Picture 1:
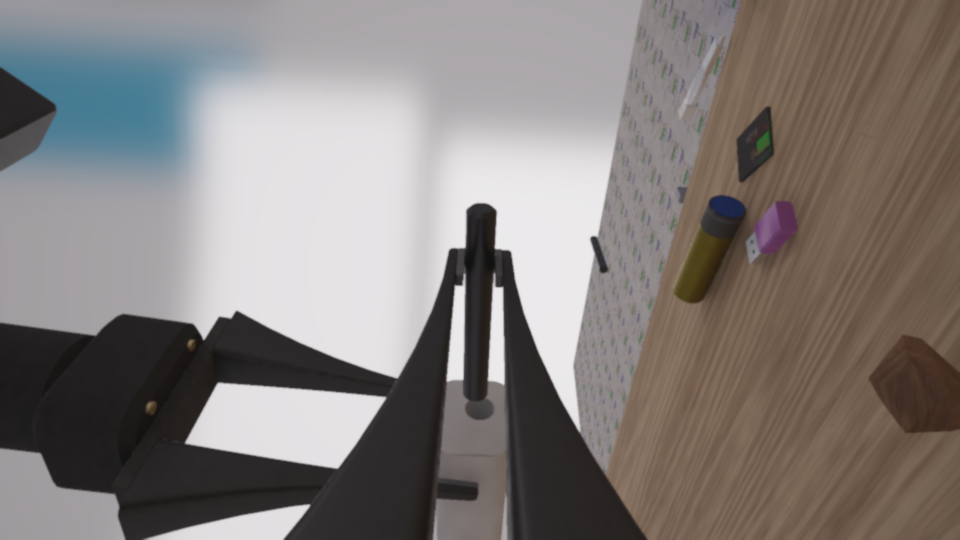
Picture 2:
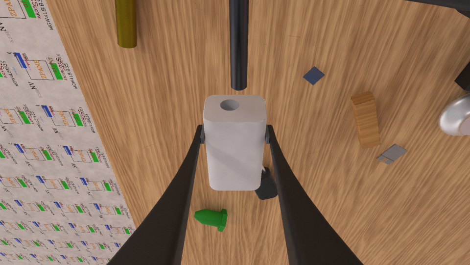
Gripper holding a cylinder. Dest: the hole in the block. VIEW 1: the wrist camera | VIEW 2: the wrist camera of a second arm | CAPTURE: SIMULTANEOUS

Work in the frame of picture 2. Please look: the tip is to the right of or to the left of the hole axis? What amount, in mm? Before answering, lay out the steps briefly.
Tip at (238, 87), hole at (229, 104)
Gap along the axis ≈ 14.4 mm
Pushed straight in, it lands at (238, 106)
Its miss has a component of 8.9 px to the right
Scale that way ≈ 1.55 px/mm
Offset = 8.9 / 1.55 = 5.7 mm
=> Right, 5.7 mm

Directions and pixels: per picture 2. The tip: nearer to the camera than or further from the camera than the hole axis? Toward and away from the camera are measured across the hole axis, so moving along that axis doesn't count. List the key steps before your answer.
Picture 2: tip at (238, 87), hole at (229, 104)
Picture 1: tip at (475, 394), hole at (479, 408)
Let g be the gap along the axis, d the offset away from picture 2's camera, and s the offset to the right in picture 2
s ≈ 5.8 mm
In picture 2 it looks 10.4 mm out along the axis: 0.81 g + 0.59 d - 0.01 s = 10.4
In picture 1 it looks -2.0 mm across the axis (right is positive): 1.0 d + 0.02 s = -2.0
Solving: g = 14.5 mm, d = -2.1 mm
=> Nearer

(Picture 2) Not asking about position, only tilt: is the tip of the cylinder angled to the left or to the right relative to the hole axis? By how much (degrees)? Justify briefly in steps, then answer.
Tip at (238, 87)
30 mm back along its center line: (238, 39)
If it were straight, that would be at (239, 39)
The difference has a component of 0.5 px to the left
At about 1.87 px/mm, that's 0.5 / 1.87 = 0.3 mm
Its tail end leans asin(0.3 / 30) = 1° that way, so its tip points to the right
=> Right, 1 degree
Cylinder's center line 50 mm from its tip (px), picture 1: (478, 292)
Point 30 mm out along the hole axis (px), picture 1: (482, 355)
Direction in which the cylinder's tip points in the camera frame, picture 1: [-0.03, 0.83, 0.56]
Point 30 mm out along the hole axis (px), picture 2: (229, 62)
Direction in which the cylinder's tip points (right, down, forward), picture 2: [0.01, 0.75, 0.67]
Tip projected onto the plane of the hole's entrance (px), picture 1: (474, 419)

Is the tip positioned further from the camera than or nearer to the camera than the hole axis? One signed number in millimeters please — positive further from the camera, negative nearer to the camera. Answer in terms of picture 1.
-5.8
